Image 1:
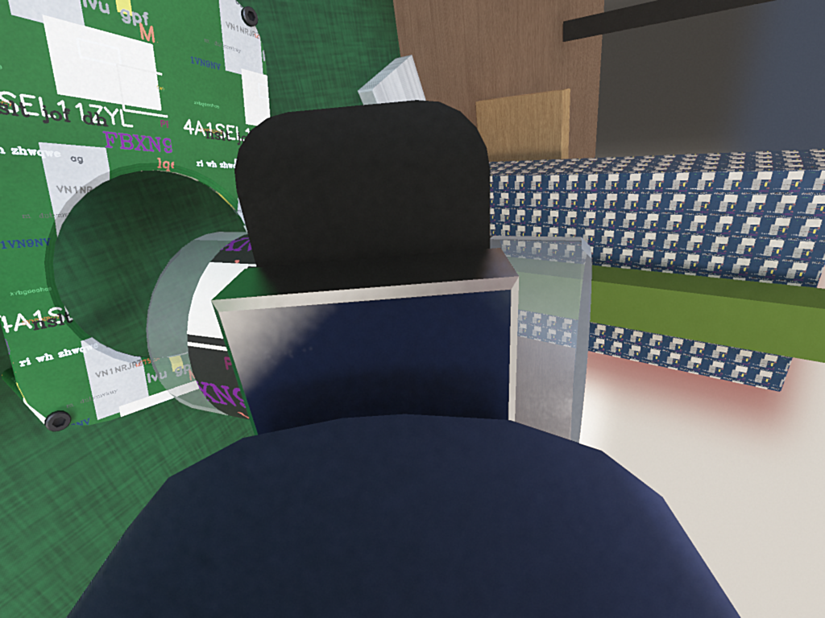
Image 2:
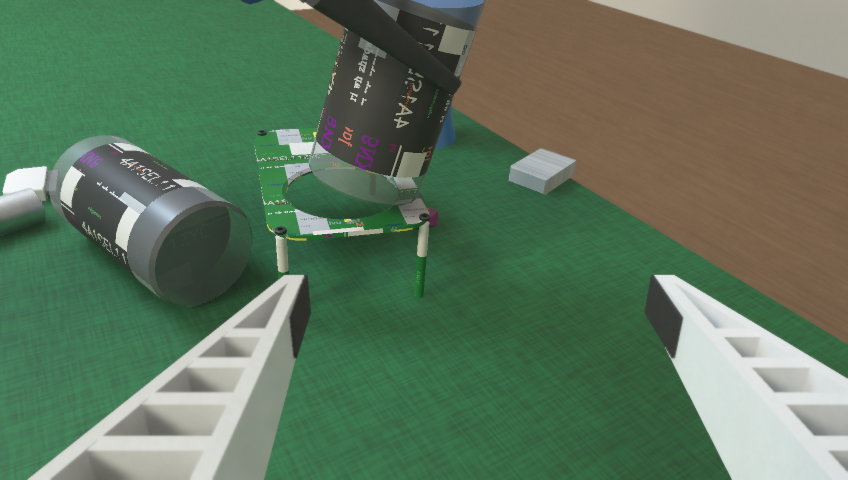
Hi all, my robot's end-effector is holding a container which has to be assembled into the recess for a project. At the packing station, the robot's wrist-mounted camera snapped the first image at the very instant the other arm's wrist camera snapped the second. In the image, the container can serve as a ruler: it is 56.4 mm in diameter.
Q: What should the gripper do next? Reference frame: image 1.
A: Swing the container's tail end 9° toward the bottom of the picture and 14° nearer to the camera, pivoting on its leading end. Shift the container 11.6 mm toward the top of the picture and 14.0 mm nearer to the camera. Then push it straight in.
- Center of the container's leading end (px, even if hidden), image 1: (224, 320)
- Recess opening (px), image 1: (174, 268)
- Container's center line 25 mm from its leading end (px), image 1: (289, 327)
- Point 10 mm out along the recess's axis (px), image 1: (190, 271)
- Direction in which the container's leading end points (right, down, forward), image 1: [-0.94, -0.07, 0.34]
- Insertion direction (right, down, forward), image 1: [-0.81, -0.17, 0.57]
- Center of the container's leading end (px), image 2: (363, 180)
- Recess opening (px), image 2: (342, 189)
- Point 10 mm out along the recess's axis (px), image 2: (342, 171)
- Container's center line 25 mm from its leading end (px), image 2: (377, 134)
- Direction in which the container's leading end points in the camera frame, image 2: [-0.32, 0.85, 0.41]
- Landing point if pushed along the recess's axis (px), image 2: (363, 203)
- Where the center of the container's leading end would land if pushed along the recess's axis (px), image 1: (204, 313)
